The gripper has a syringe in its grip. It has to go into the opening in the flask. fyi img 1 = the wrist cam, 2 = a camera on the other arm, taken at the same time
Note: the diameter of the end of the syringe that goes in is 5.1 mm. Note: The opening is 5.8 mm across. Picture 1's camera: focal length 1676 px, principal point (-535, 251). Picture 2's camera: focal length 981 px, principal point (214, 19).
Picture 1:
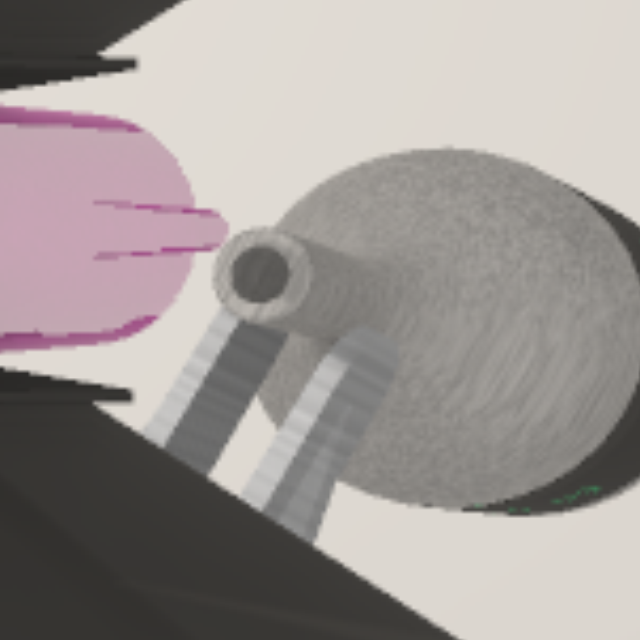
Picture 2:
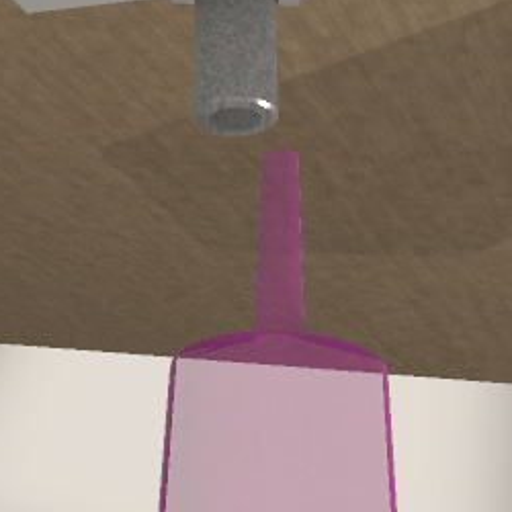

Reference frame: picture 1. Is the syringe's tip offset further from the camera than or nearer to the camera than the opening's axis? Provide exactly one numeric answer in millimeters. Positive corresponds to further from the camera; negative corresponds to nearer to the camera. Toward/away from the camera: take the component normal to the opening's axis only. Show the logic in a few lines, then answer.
Picture 1: tip at (207, 230), opening at (259, 274)
Picture 2: tip at (279, 158), opening at (235, 119)
Let g be the gap along the axis, d the offset away from picture 1's camera, and s the offset downward in picture 1
s ≈ -2.6 mm
In picture 1 it looks 5.7 mm out along the axis: 0.4 g + 0.91 d + 0.02 s = 5.7
In picture 2 it looks 4.4 mm out along the axis: 0.89 g - 0.04 d - 0.45 s = 4.4
Solving: g = 3.8 mm, d = 4.6 mm
Answer: +4.6

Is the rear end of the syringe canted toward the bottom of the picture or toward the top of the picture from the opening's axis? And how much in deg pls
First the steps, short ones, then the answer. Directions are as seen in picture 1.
Tip at (207, 230)
30 mm back along its center line: (50, 229)
If it were straight, that would be at (55, 180)
The difference has a component of 48.7 px toward the bottom of the picture
At about 11.62 px/mm, that's 48.7 / 11.62 = 4.2 mm
Its rear end leans asin(4.2 / 30) = 8° that way, so its tip points toward the top of the picture
Answer: 8 degrees down
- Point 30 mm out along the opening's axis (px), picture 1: (112, 230)
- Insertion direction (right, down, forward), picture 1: [0.74, 0.14, 0.66]
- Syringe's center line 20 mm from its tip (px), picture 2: (278, 333)
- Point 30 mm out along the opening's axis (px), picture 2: (238, 404)
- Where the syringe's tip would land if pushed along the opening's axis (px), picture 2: (278, 127)
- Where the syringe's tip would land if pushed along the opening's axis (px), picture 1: (224, 235)

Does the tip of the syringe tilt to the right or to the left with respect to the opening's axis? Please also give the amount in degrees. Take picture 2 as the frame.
2 degrees right
